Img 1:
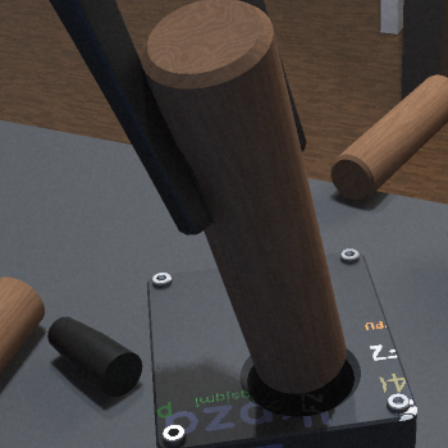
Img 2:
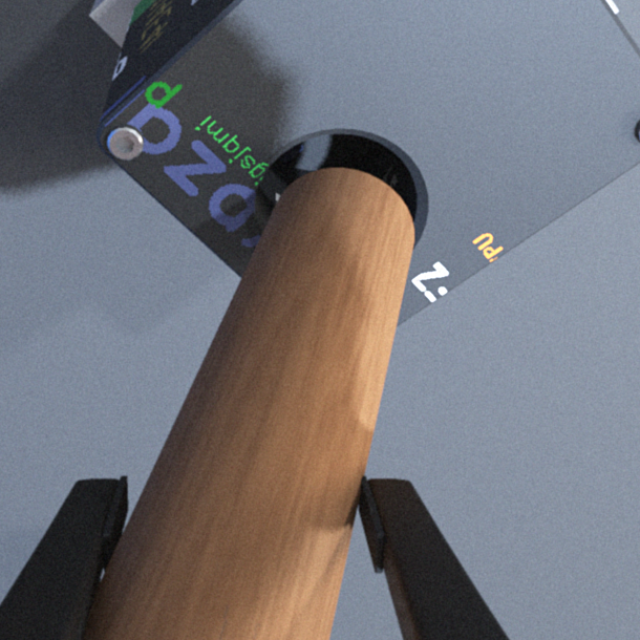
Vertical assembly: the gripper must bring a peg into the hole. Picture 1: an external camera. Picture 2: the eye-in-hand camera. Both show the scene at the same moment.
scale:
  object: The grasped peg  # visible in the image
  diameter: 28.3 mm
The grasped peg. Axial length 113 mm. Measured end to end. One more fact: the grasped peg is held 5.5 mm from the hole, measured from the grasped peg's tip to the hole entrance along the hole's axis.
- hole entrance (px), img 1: x=300, y=374
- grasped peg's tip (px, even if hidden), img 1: x=301, y=358
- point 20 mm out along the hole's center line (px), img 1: x=296, y=323
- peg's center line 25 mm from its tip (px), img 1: x=285, y=307
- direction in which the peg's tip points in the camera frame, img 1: [0.17, 0.53, 0.83]
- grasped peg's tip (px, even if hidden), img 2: x=343, y=227
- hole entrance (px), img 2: x=336, y=213
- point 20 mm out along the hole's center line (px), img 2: x=344, y=267
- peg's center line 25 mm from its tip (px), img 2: x=319, y=298
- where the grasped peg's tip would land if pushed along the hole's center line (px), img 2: x=341, y=213
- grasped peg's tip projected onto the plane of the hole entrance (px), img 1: x=302, y=372
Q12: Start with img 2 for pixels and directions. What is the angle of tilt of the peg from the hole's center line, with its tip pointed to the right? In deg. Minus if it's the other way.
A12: 14
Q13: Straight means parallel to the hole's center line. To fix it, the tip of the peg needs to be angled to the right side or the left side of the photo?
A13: It needs to be angled to the left side.
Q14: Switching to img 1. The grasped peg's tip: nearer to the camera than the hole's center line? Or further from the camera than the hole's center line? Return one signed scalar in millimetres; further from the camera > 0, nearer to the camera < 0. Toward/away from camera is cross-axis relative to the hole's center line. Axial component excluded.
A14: 0.8
